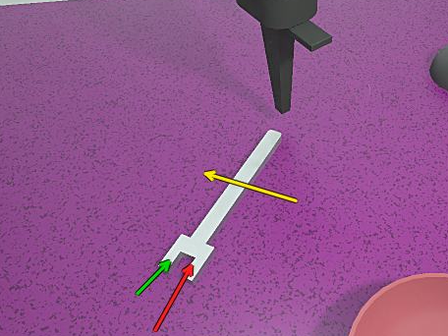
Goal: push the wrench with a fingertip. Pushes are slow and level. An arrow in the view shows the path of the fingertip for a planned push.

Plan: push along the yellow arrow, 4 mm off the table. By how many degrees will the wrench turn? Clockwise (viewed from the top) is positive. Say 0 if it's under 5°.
-33
